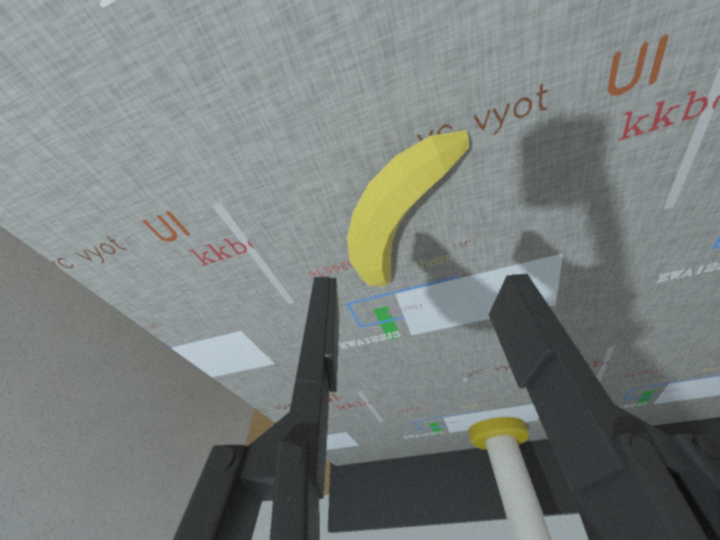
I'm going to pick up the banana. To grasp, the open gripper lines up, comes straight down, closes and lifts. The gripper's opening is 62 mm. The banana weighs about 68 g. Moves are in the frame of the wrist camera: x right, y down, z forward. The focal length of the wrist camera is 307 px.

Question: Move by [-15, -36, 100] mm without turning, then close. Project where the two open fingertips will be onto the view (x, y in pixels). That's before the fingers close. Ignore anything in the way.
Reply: [326, 234] and [413, 233]

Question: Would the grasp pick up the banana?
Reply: Yes

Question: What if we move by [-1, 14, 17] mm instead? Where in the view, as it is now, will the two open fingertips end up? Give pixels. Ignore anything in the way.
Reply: [339, 327] and [478, 324]

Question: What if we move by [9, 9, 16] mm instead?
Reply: [361, 315] and [500, 312]
